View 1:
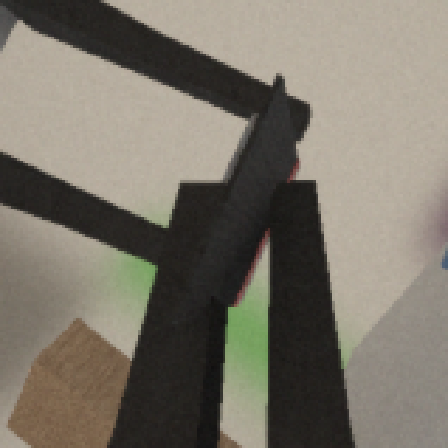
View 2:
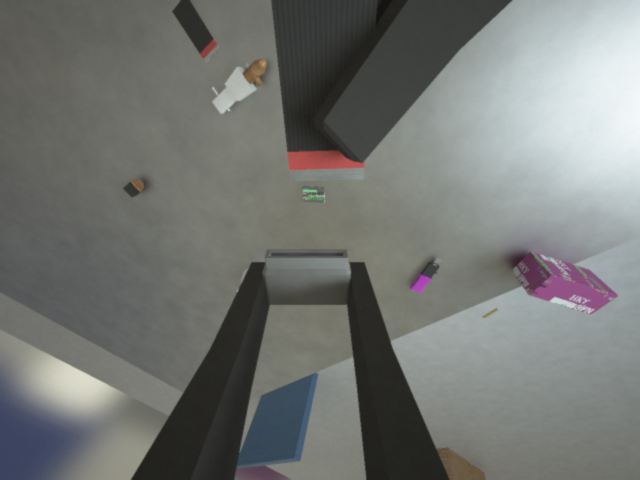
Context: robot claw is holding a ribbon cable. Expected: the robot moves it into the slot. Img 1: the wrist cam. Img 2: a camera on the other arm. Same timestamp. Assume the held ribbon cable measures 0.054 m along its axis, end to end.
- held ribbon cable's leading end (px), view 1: [268, 233]
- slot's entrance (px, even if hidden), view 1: [238, 181]
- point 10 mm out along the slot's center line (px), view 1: [234, 176]
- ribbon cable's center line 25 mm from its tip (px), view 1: [255, 220]
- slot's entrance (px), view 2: [306, 253]
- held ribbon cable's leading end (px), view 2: [326, 179]
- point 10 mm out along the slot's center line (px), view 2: [305, 229]
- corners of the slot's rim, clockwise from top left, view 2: [270, 251], [342, 251], [343, 255], [269, 255]
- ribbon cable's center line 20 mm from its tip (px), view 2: [325, 116]
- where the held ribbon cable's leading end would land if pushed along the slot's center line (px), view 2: [325, 237]
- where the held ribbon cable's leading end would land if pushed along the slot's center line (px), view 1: [272, 235]
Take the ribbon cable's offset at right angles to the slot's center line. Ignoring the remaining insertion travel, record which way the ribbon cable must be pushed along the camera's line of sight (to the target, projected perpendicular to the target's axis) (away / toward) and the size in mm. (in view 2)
Toward, 11.1 mm
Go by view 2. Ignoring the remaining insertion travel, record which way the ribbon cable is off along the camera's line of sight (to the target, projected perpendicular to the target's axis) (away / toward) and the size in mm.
Away, 11.1 mm
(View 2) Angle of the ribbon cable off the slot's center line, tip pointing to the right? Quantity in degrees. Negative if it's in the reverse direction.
2
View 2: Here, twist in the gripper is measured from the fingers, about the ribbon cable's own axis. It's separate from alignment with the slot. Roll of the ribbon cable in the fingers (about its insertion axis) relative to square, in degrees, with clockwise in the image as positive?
24°
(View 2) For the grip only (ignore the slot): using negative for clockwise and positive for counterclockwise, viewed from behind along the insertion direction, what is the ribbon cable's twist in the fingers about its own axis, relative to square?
-24°
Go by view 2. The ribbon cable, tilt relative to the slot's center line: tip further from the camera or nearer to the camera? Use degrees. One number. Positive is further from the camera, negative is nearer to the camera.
3
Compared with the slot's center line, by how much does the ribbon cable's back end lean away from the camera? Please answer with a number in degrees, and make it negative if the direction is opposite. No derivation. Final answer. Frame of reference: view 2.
-3
